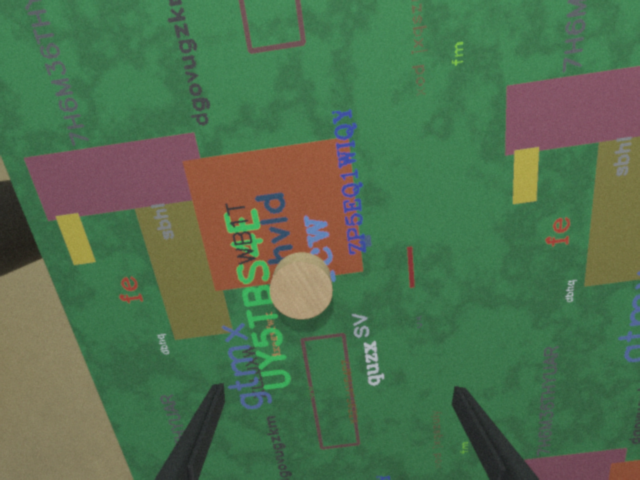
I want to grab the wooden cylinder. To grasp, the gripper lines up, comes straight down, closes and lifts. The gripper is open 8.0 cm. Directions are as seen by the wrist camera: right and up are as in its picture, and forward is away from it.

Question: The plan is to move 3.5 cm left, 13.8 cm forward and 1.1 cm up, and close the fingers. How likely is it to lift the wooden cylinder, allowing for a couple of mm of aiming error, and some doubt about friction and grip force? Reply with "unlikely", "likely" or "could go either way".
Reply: could go either way

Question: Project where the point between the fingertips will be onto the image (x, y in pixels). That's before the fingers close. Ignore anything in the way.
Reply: (283, 296)
